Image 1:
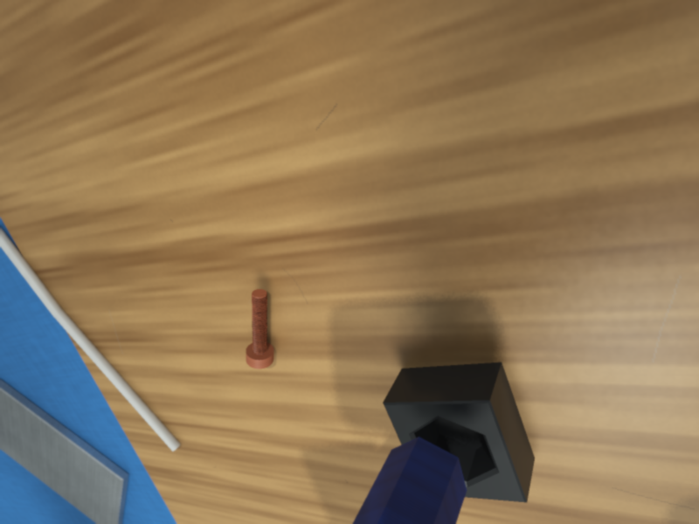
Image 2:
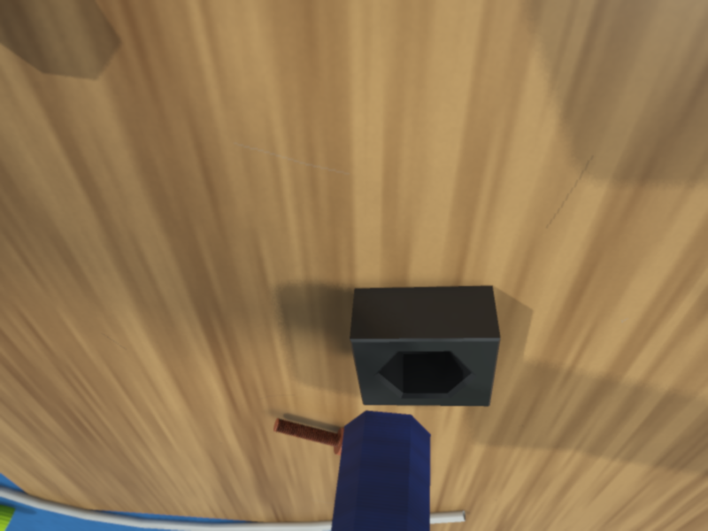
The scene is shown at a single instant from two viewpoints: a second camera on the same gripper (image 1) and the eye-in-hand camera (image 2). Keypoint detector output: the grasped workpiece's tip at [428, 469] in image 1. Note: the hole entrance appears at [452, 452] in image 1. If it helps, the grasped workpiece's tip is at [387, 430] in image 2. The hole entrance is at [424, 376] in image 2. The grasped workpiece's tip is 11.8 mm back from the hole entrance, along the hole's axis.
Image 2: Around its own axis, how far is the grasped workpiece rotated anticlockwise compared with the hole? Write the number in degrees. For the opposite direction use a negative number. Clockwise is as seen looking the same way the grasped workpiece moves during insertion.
-6
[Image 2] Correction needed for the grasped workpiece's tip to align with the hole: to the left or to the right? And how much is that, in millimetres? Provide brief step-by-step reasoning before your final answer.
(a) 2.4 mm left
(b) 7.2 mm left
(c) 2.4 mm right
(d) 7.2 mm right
Leading end at [387, 430], hole at [424, 376]
Gap along the axis ≈ 11.8 mm
Pushed straight in, it lands at [388, 374]
Its miss has a component of 35.7 px to the left
Scale that way ≈ 4.98 px/mm
Offset = 35.7 / 4.98 = 7.2 mm
Answer: d
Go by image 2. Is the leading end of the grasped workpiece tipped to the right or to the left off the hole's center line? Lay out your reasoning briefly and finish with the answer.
Leading end at [387, 430]
10 mm back along its center line: [383, 484]
If it were straight, that would be at [385, 484]
The difference has a component of 2.3 px to the left
At about 5.78 px/mm, that's 2.3 / 5.78 = 0.4 mm
Its back end leans asin(0.4 / 10) = 2° that way, so its leading end points to the right
Answer: right
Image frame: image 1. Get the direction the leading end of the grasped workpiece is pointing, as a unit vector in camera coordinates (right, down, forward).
[0.44, -0.41, 0.80]
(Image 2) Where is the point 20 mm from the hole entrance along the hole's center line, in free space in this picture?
[427, 476]
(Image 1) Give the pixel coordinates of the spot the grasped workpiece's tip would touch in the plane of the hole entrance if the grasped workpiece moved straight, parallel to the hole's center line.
[444, 427]
